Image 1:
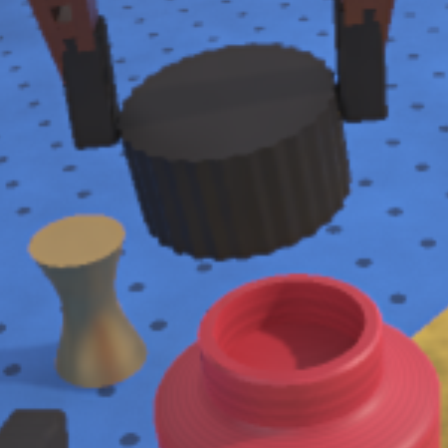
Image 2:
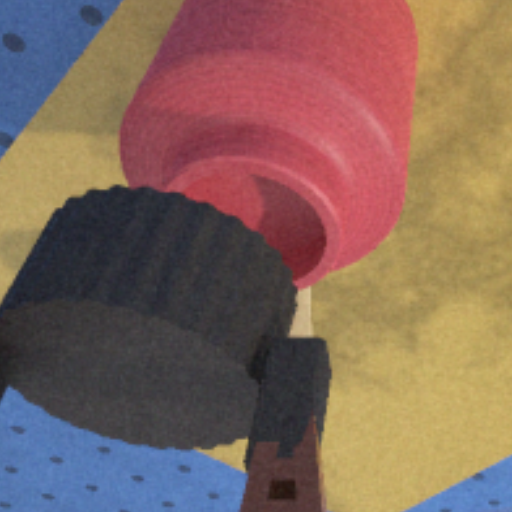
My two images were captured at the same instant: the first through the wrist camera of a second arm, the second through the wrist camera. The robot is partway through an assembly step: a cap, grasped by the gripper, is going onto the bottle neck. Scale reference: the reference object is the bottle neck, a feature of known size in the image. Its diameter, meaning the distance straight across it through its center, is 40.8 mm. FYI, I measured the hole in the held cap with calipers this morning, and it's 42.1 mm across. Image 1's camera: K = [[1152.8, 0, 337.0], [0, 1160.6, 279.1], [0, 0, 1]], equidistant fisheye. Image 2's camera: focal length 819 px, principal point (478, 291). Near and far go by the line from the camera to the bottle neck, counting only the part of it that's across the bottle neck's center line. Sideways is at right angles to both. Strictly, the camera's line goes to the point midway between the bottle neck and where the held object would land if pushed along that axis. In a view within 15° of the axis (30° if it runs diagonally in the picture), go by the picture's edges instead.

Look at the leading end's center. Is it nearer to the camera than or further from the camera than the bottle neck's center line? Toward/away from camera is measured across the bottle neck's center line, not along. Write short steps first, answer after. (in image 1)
Image 1: leading end at (246, 193), bottle neck at (289, 323)
Image 2: leading end at (175, 274), bottle neck at (249, 233)
Let g be the gap along the axis, d the offset away from image 1's camera, and s the offset to the right in image 1
s ≈ -6.4 mm
In image 1 it looks 28.6 mm out along the axis: 0.81 g + 0.58 d + 0.01 s = 28.6
In image 2 it looks 11.2 mm out along the axis: 0.69 g - 0.67 d - 0.27 s = 11.2
Solving: g = 26.2 mm, d = 12.8 mm
Answer: Further

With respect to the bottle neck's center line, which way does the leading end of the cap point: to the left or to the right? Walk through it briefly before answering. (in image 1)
Leading end at (246, 193)
20 mm back along its center line: (229, 115)
If it were straight, that would be at (237, 109)
The difference has a component of 8.8 px to the left
At about 4.83 px/mm, that's 8.8 / 4.83 = 1.8 mm
Its tail end leans asin(1.8 / 20) = 5° that way, so its leading end points to the right
Answer: Right

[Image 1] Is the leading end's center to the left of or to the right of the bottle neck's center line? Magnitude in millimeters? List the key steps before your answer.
Leading end at (246, 193), bottle neck at (289, 323)
Gap along the axis ≈ 26.2 mm
Pushed straight on, it lands at (257, 294)
Its miss has a component of 28.7 px to the left
Scale that way ≈ 4.47 px/mm
Offset = 28.7 / 4.47 = 6.4 mm
Answer: 6.4 mm left

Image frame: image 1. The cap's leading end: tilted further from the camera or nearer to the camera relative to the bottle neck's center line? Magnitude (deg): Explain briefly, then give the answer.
If it were straight, the cap would be seen about 61° from end-on
It's seen about 56° from end-on
Its tail end leans 61 - 56 = 5° nearer to the camera, so its leading end points further from the camera
Answer: 5 degrees further

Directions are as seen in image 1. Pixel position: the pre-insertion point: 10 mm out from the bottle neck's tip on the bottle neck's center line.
(285, 285)

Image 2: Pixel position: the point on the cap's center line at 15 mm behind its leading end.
(148, 339)

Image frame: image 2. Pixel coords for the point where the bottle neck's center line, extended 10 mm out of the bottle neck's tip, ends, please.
(240, 264)

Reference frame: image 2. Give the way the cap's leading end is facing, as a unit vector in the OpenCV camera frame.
[0.09, -0.77, 0.63]

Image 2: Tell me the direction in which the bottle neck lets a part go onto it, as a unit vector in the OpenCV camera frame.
[-0.01, -0.71, 0.70]

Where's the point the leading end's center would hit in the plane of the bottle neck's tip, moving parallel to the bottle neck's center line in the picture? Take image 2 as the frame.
(207, 187)
